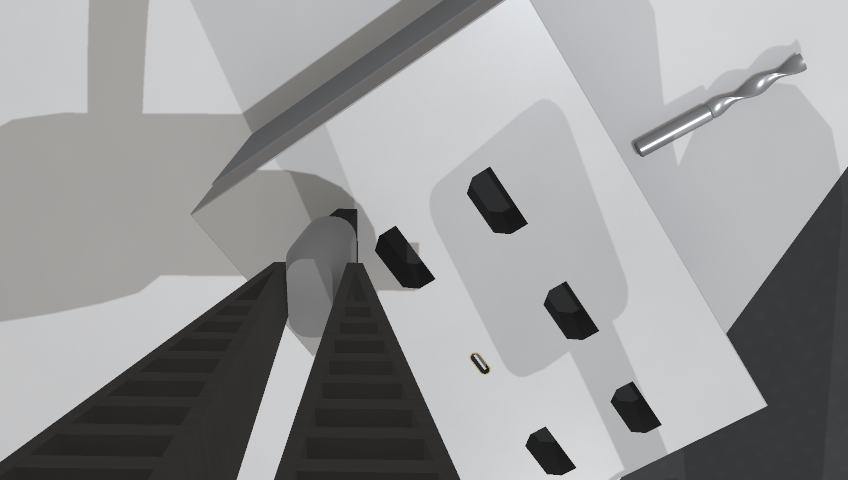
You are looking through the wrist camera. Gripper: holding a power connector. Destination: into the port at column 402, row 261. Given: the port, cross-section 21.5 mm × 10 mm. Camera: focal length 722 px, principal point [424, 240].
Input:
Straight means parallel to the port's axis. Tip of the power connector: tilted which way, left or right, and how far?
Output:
4.4° to the right
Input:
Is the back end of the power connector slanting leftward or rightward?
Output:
It slants leftward.
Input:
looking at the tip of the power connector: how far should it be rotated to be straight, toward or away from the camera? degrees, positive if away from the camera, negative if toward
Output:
-6.7°
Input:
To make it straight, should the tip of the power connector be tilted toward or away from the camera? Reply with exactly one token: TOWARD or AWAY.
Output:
TOWARD
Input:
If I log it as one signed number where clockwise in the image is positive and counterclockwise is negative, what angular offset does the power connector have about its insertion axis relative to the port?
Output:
34.3°
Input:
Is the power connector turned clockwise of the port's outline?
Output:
Yes.
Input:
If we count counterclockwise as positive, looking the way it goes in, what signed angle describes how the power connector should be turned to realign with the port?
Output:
34.3°
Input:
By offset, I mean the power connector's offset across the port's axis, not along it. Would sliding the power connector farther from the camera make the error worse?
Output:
No
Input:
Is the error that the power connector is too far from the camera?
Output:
No
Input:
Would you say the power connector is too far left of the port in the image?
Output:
Yes
